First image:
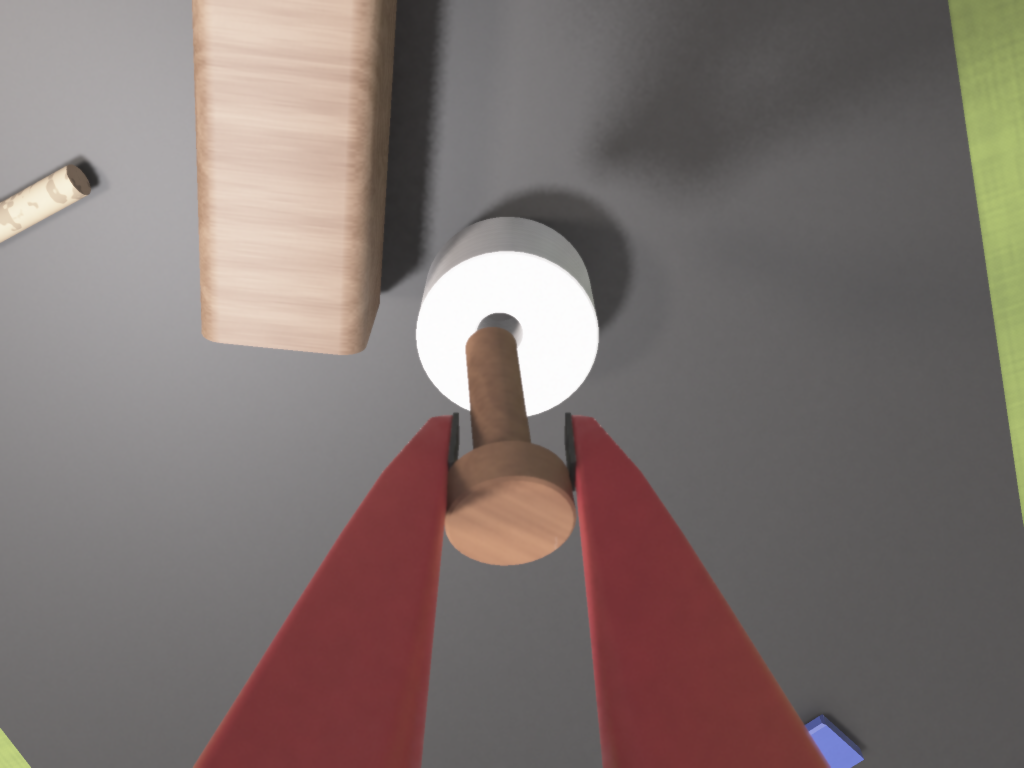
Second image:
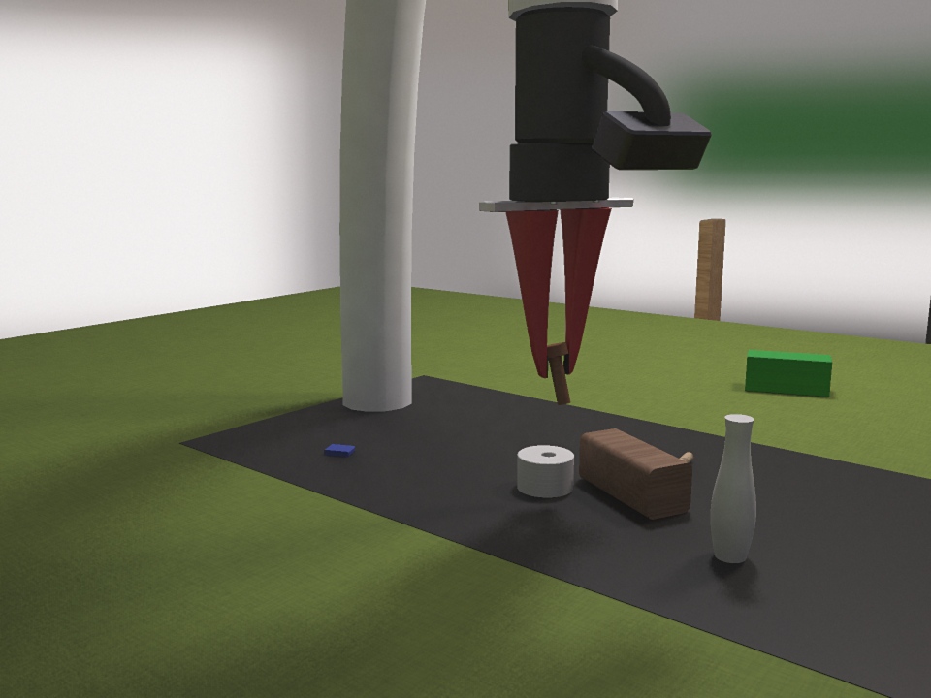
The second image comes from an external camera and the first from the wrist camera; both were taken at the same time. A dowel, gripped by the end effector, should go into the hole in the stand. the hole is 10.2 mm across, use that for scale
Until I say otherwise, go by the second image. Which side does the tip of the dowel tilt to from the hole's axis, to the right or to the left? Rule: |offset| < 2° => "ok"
Right
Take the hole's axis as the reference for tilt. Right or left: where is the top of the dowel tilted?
left
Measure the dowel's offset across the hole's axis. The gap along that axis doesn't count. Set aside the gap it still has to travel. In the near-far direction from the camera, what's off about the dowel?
It's too near the camera.
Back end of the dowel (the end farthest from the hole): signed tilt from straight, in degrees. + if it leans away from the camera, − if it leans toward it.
8°
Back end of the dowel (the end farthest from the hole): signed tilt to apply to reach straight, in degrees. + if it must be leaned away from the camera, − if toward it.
-8°
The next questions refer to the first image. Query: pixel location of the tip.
(490, 347)
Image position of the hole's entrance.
(499, 334)
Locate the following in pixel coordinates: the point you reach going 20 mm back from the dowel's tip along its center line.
(499, 425)
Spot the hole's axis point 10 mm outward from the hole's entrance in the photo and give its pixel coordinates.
(499, 354)
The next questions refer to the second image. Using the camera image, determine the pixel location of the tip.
(564, 403)
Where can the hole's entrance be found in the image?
(548, 454)
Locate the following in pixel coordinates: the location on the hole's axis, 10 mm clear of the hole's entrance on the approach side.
(548, 440)
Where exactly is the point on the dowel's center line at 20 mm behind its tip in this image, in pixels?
(558, 374)
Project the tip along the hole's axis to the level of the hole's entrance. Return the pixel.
(563, 460)
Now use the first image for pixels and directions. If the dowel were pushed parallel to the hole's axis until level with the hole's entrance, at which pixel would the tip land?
(494, 267)
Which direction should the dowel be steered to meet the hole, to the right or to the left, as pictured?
It should be steered to the right.
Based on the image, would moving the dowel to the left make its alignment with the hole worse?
Yes
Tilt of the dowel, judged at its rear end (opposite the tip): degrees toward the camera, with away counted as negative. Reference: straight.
-14°
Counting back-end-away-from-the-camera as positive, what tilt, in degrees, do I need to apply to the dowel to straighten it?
-14 degrees
